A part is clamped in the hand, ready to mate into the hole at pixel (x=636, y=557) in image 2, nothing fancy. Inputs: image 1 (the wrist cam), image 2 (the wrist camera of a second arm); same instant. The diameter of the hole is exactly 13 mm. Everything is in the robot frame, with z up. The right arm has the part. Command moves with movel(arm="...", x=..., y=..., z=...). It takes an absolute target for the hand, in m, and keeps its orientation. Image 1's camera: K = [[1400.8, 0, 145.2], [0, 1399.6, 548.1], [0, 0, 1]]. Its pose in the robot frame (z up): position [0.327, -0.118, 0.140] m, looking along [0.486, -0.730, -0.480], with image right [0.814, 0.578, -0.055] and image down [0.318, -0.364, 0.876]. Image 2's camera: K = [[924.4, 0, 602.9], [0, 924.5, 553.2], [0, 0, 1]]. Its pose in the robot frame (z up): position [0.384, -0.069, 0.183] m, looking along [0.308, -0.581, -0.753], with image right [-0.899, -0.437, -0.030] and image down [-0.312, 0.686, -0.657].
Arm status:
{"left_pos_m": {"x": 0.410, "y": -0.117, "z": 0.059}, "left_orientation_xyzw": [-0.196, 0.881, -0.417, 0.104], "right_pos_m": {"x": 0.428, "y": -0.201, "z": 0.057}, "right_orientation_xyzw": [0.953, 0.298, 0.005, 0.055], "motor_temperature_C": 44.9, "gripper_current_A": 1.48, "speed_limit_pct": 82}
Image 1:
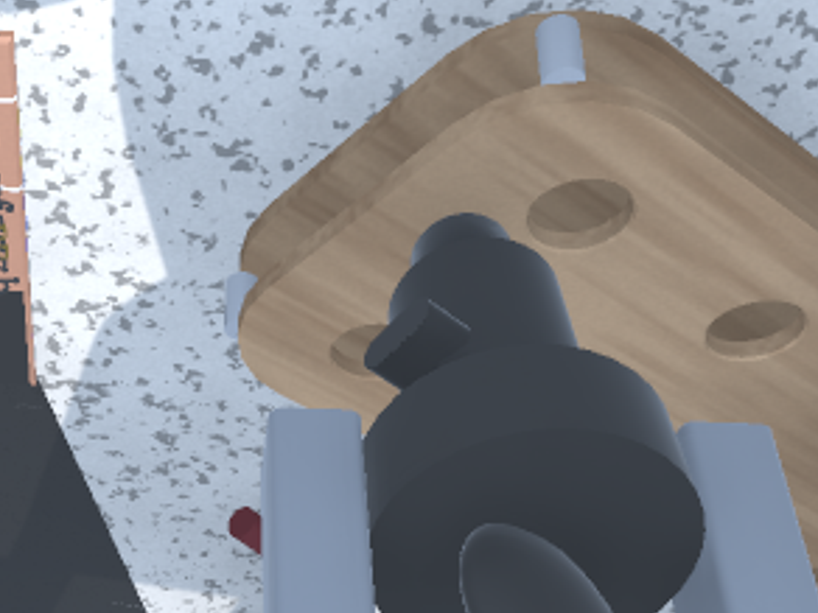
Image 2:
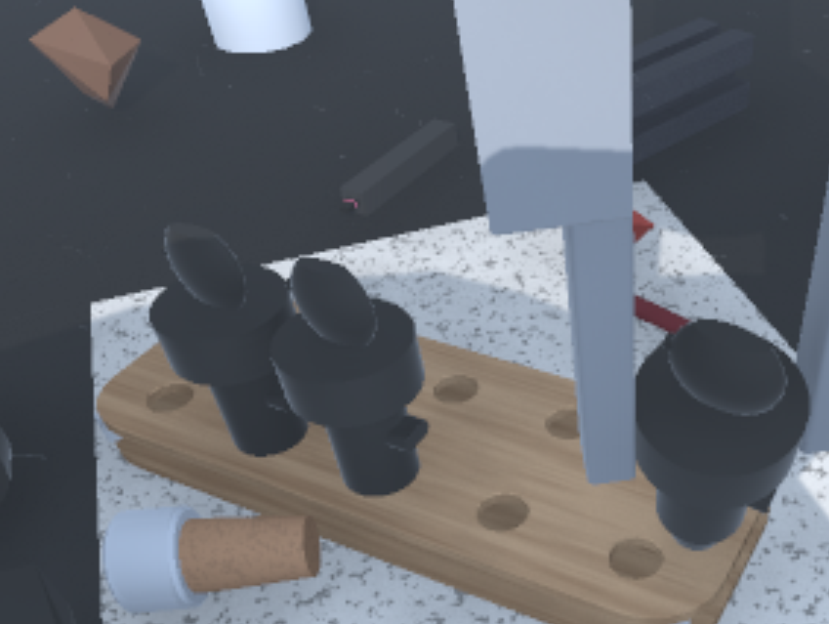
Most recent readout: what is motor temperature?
44.9 C
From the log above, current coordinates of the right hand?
{"x": 0.428, "y": -0.201, "z": 0.057}
